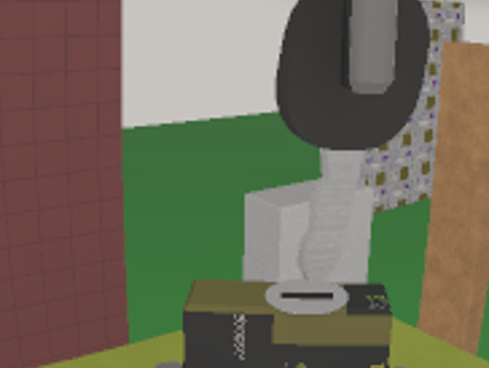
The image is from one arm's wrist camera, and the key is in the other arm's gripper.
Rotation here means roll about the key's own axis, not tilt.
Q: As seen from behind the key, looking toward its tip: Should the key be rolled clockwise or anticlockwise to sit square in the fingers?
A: clockwise
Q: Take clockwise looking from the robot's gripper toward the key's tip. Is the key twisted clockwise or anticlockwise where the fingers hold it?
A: anticlockwise
